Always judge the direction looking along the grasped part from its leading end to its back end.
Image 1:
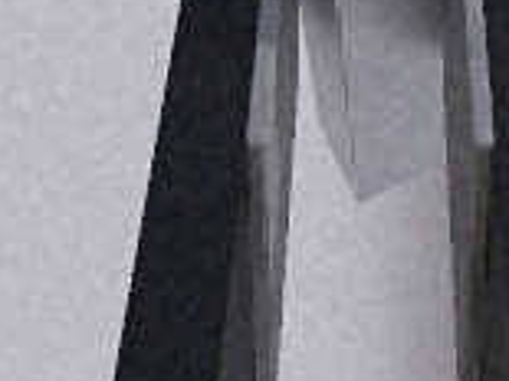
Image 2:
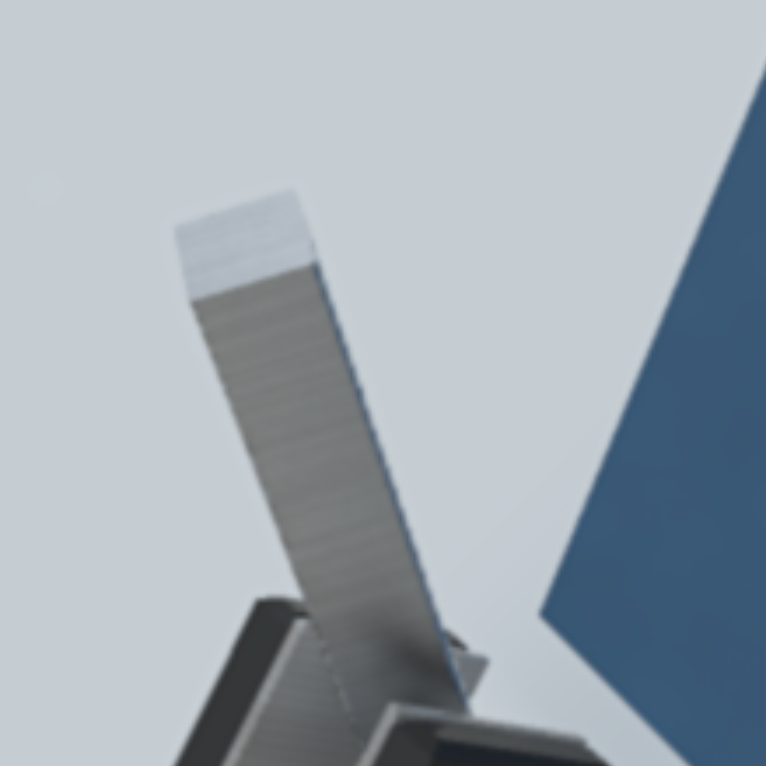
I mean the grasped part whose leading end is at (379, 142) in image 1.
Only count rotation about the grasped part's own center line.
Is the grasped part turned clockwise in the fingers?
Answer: yes
